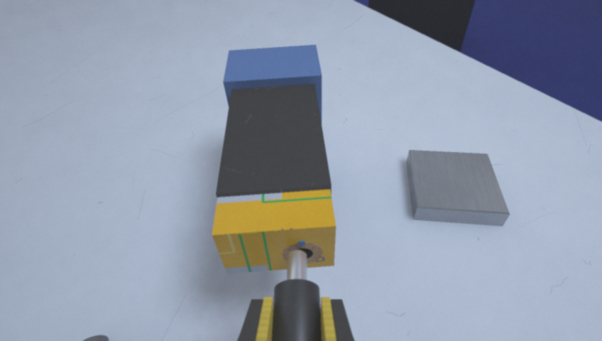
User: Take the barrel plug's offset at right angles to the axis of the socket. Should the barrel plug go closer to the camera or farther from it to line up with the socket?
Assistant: Farther
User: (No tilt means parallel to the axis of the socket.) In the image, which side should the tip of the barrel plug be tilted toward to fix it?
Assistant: Left
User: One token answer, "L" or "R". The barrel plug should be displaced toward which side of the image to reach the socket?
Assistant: R
